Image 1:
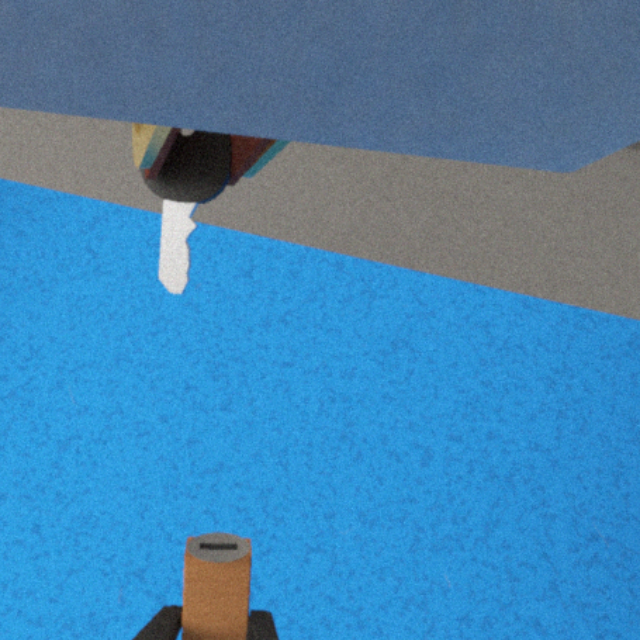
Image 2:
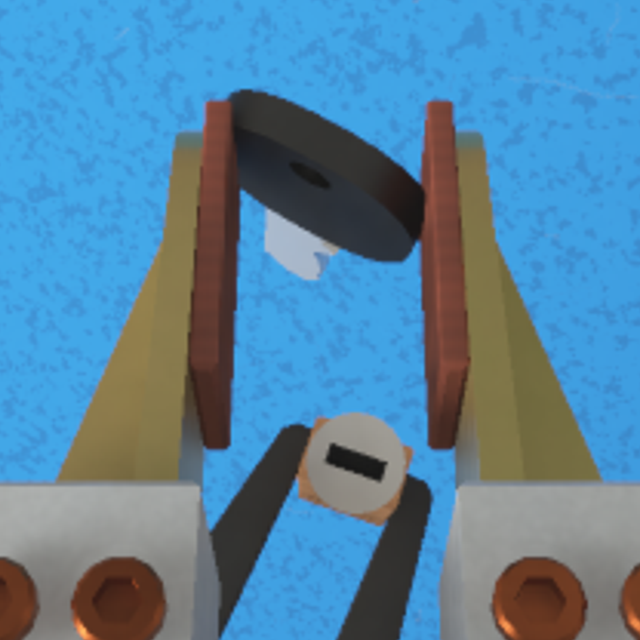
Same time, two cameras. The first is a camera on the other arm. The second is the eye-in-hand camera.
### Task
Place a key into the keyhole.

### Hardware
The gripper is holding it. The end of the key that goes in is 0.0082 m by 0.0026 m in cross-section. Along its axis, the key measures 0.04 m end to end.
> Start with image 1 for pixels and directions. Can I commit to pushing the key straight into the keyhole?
Not yet. Tilt the key's rear end 2 degrees left, pivoting on its tip. Turn it 10 degrees counterclockwise, as seen from its rear end. Move the key 11.4 mm right and 11.6 mm towards the camera. Then slide it straight in.

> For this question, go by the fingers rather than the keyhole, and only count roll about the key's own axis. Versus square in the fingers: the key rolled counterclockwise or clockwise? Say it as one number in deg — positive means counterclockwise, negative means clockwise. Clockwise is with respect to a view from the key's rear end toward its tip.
-29
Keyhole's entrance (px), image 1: (218, 546)
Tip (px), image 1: (177, 292)
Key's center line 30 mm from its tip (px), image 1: (186, 157)
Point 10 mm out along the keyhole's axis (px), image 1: (220, 505)
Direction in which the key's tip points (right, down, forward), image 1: [-0.09, 0.98, 0.15]
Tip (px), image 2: (303, 264)
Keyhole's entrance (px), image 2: (355, 462)
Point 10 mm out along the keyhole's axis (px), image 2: (358, 453)
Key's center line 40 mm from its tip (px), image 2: (323, 143)
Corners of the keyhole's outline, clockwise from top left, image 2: (330, 442), (387, 462), (381, 482), (324, 462)
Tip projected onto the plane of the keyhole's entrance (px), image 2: (301, 363)
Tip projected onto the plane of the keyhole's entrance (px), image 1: (170, 524)
